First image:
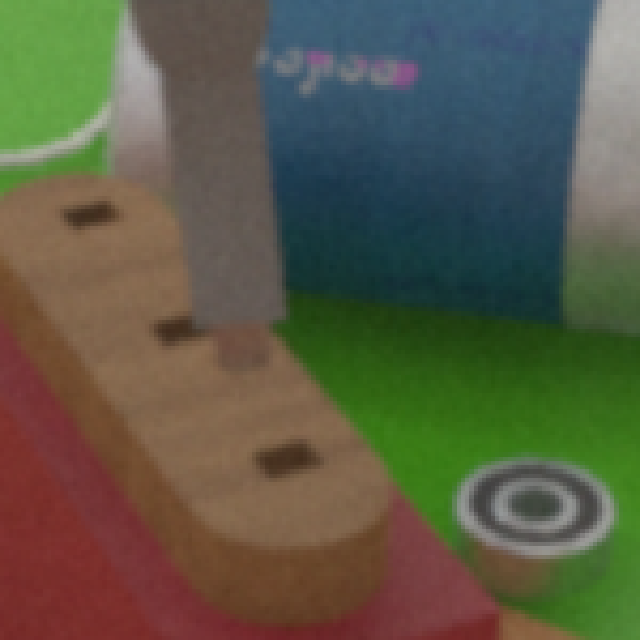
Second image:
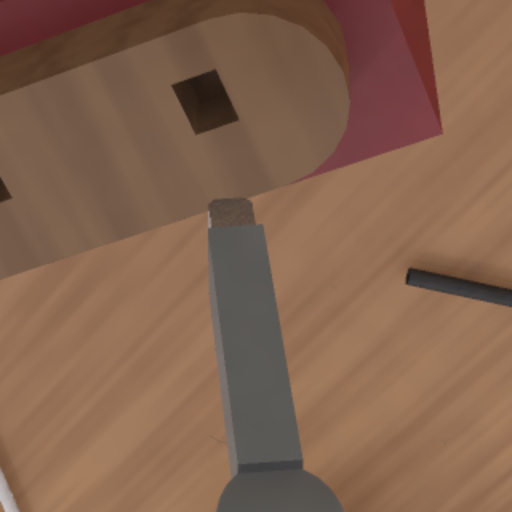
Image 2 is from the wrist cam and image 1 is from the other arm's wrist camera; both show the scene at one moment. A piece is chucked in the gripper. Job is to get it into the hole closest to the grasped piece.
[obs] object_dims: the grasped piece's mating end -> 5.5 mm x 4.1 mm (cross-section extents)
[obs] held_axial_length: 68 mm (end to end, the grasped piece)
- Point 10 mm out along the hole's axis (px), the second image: (200, 154)

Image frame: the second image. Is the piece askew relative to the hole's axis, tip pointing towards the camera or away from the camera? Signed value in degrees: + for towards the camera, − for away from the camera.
5

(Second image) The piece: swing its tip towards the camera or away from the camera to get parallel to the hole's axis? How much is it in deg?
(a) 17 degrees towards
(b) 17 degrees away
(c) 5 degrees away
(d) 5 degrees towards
c

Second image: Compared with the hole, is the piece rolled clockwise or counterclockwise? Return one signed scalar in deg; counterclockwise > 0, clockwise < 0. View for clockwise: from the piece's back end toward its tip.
-22

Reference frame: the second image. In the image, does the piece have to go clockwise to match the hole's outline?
No.
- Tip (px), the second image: (228, 213)

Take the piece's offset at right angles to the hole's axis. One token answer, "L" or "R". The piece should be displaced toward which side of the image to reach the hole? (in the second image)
L

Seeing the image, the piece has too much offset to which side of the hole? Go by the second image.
The right
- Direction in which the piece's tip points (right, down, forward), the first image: [0.09, 0.74, 0.67]
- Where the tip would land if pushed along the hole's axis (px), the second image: (233, 139)
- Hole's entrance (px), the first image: (287, 459)
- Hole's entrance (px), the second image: (205, 102)
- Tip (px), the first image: (245, 362)
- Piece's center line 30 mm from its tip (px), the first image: (213, 109)
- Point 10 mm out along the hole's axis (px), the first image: (288, 375)

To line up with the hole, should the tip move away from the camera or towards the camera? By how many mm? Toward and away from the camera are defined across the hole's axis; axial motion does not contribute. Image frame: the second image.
Towards, 4 mm

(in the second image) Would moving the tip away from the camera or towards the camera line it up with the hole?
Towards
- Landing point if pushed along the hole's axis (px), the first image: (245, 477)

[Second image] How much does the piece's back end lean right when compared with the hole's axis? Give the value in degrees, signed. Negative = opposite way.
8

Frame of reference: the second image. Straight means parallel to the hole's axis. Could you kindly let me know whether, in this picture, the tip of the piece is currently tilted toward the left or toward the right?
The tip is tilted toward the left.
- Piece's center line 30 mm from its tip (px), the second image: (262, 448)

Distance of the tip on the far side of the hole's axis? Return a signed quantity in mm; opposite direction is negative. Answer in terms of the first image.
-3

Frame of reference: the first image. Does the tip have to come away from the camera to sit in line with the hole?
Yes

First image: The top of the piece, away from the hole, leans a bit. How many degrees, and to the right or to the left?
5° to the left

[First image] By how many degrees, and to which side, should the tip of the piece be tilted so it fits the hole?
5° to the left
